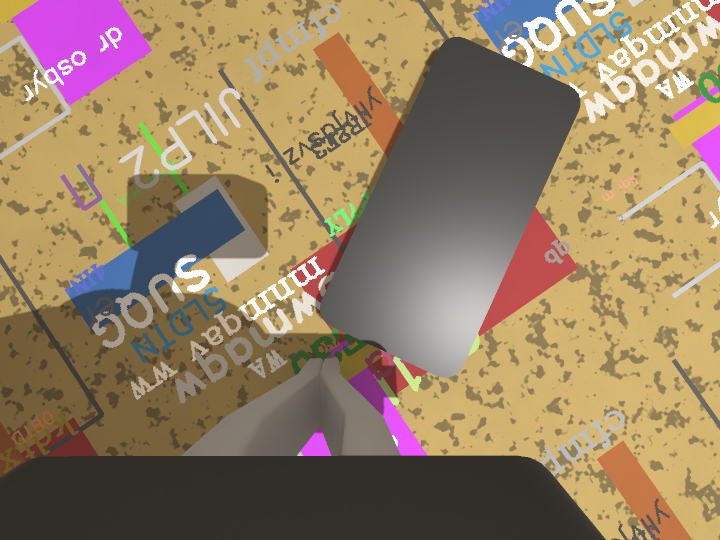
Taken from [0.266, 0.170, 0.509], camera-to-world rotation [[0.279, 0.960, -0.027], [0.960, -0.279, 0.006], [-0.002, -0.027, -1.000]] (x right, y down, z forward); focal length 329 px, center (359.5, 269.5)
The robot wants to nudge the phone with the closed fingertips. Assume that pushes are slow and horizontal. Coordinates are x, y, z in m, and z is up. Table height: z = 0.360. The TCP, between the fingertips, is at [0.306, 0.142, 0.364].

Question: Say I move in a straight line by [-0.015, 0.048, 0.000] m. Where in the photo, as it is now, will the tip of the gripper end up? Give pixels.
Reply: [420, 319]

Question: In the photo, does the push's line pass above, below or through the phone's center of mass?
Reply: Below it

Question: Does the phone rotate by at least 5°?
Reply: Yes.
